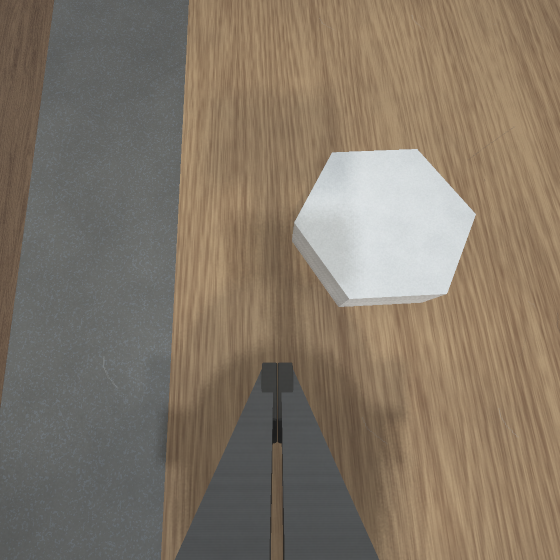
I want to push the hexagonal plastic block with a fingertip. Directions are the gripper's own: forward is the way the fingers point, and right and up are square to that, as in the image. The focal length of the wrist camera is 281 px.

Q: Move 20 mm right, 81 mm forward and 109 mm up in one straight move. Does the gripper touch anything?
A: Yes
